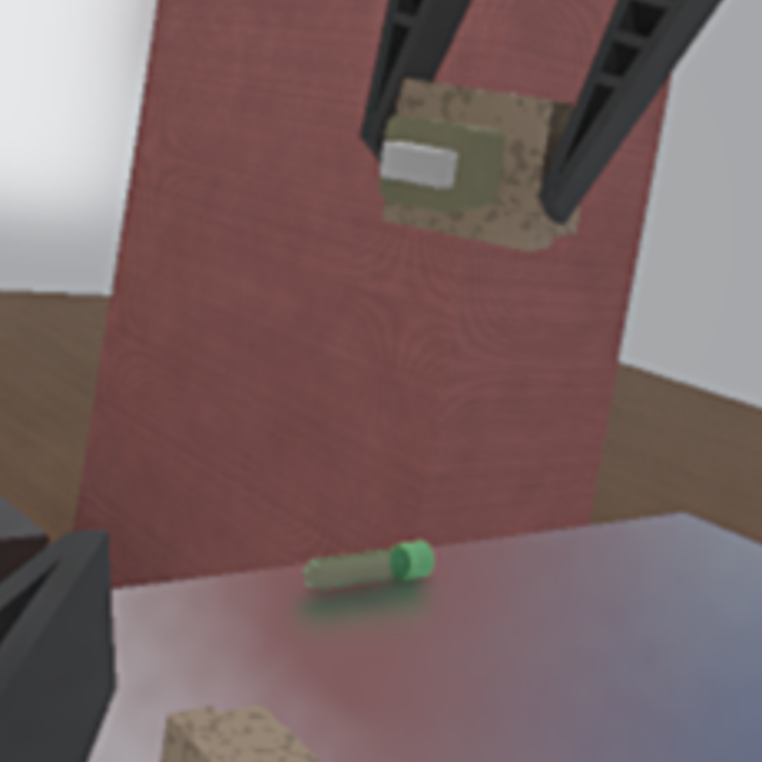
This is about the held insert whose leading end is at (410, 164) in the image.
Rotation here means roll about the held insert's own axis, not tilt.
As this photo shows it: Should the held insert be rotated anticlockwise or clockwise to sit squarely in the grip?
clockwise
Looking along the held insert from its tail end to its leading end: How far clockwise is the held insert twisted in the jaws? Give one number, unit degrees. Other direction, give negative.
8
